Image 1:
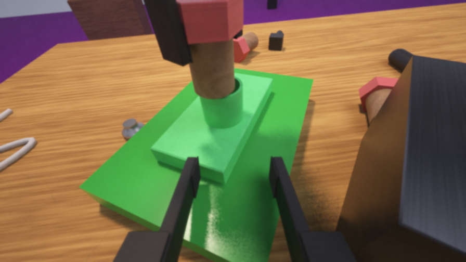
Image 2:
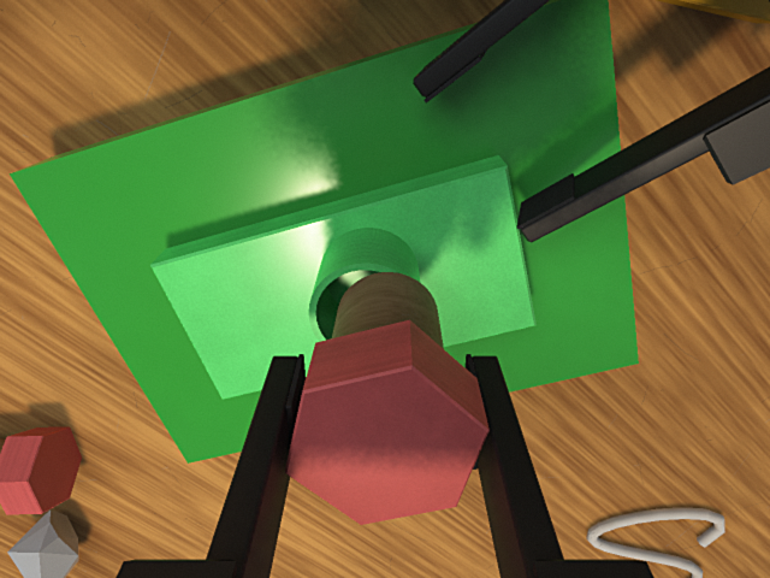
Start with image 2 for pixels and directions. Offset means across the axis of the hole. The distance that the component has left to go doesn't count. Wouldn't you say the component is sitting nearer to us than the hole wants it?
Yes
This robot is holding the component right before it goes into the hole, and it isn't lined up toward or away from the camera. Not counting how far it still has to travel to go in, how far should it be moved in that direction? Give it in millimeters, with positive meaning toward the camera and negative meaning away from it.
-0.8 mm
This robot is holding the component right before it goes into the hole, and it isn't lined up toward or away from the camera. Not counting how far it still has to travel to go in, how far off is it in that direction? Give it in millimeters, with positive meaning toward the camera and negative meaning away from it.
+0.8 mm
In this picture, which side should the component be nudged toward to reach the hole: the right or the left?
It should be nudged toward the left.
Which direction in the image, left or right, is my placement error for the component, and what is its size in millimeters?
Right, 6.5 mm
